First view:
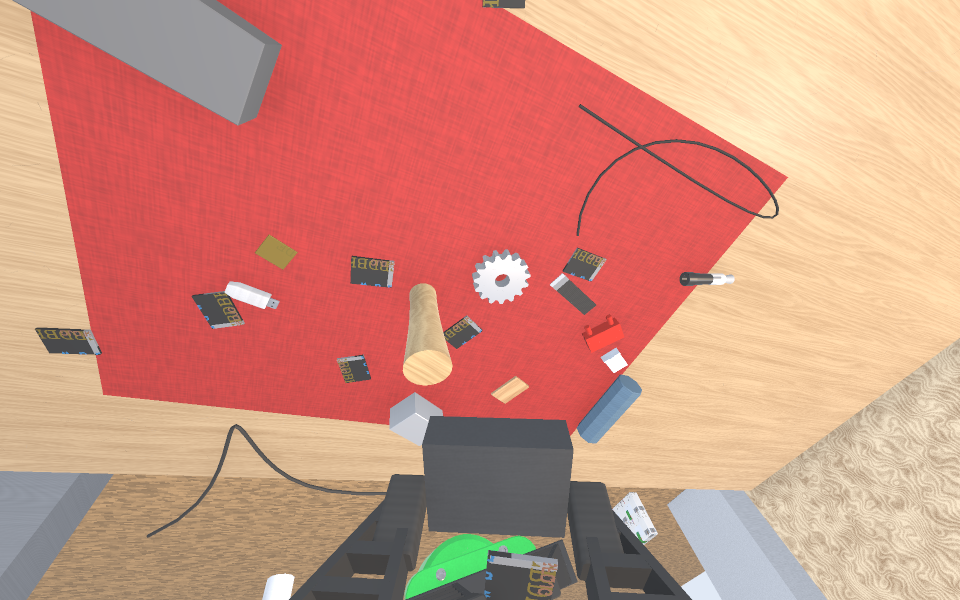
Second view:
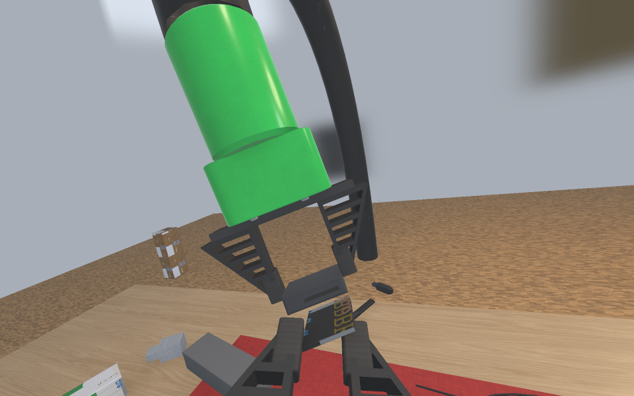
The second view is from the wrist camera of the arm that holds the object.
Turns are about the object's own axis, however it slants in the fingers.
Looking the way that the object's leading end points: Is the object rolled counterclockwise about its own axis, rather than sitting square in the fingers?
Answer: Yes
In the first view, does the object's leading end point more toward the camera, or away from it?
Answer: Toward
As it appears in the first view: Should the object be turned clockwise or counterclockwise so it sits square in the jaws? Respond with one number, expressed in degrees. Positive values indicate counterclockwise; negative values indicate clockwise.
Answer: 25
